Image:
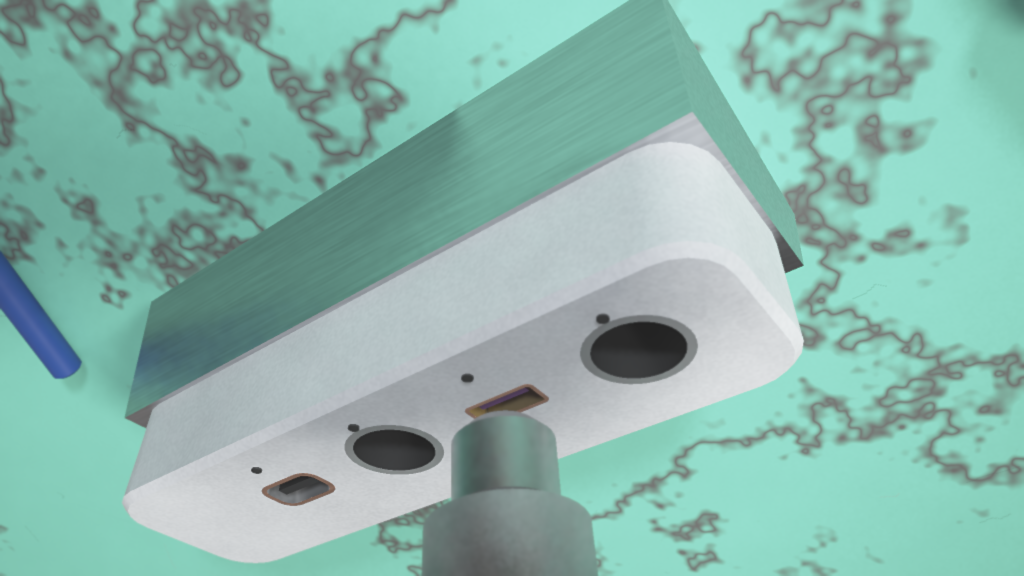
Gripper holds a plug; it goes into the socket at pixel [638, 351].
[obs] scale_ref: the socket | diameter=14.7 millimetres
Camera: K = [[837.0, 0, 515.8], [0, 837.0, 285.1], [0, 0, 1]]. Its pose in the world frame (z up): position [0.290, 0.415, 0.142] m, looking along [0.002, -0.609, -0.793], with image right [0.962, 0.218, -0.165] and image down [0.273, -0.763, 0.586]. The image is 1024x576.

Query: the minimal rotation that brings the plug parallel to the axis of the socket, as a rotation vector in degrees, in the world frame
[1, -3, -1]

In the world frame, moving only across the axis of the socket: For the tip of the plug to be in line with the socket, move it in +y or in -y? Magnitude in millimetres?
0 mm

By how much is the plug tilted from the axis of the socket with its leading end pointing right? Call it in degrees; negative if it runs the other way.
-3

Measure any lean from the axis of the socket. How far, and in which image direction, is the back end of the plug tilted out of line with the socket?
3° to the right

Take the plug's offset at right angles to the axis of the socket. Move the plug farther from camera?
Yes

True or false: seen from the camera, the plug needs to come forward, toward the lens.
False
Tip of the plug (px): [503, 430]
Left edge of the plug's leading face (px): [467, 433]
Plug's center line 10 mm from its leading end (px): [506, 498]
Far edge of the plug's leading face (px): [506, 448]
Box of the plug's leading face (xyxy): [466, 410, 539, 448]
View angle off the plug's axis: 59°
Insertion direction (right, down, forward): [0.00, -0.76, 0.65]
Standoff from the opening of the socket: 16 mm
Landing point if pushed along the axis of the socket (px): [504, 333]
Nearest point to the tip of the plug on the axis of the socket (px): [649, 446]
